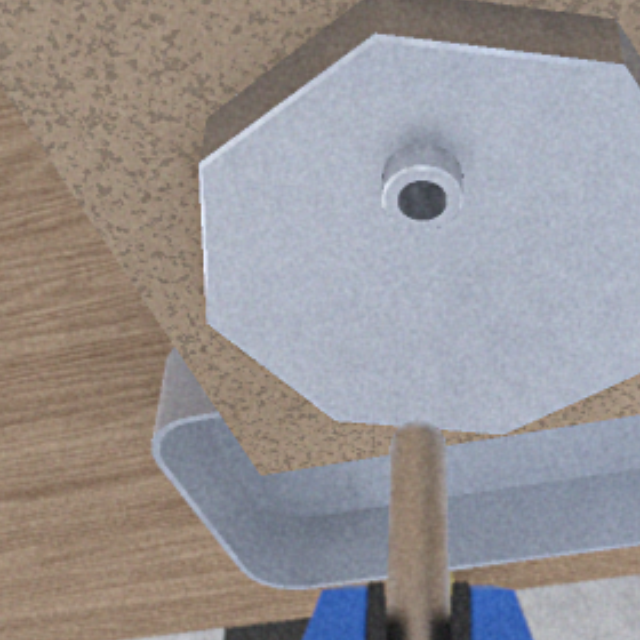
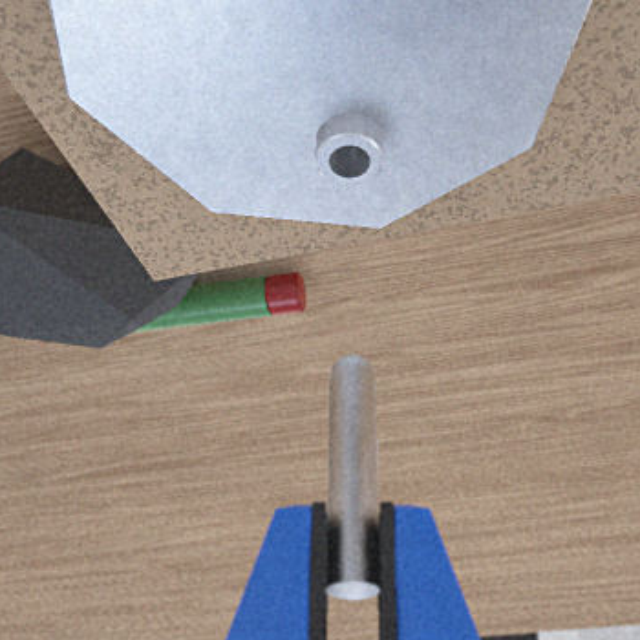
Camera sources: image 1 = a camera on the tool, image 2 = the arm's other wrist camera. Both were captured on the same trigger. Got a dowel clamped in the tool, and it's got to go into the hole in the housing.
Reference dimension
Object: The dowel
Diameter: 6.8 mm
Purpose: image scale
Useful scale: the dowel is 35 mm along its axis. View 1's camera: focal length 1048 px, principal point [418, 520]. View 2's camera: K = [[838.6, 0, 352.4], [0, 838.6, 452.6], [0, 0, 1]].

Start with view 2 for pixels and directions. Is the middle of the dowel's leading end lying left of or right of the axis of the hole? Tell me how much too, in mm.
0.6 mm right
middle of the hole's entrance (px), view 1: [422, 201]
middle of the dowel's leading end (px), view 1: [418, 426]
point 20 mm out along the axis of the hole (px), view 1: [422, 302]
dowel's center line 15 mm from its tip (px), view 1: [418, 530]
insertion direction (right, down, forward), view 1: [0.00, -0.84, 0.55]
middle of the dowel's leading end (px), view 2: [352, 359]
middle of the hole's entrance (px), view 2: [349, 162]
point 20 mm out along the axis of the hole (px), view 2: [349, 251]
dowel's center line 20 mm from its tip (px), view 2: [352, 481]
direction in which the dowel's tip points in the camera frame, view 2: [0.00, -0.88, 0.48]
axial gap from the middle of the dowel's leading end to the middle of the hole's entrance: 40.8 mm
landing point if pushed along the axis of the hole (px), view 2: [352, 161]
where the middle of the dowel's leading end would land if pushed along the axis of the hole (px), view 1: [418, 201]
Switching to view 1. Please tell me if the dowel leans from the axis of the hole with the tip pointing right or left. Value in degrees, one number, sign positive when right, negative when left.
0
